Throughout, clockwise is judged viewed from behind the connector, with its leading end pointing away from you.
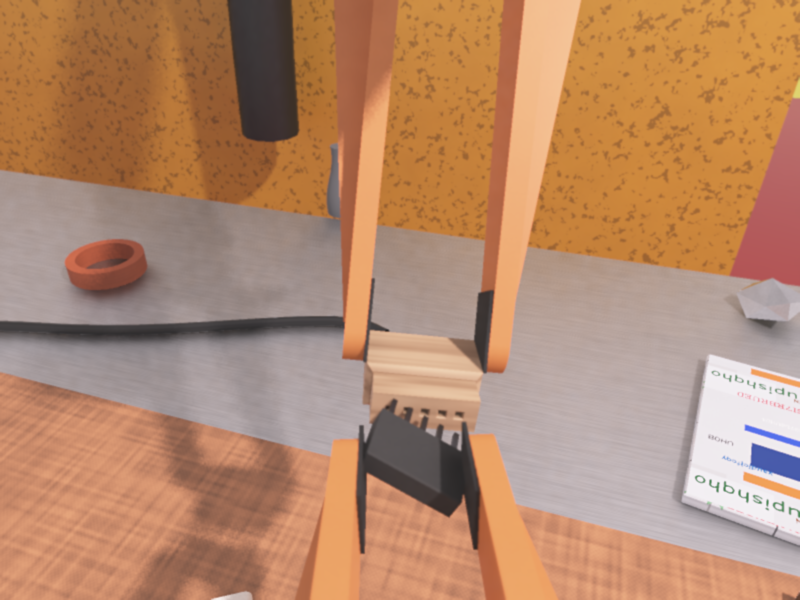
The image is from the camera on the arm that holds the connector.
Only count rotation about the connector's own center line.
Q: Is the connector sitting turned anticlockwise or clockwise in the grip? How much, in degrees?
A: Clockwise, 29°
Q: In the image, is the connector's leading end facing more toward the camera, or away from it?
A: Away
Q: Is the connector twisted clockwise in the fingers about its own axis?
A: Yes
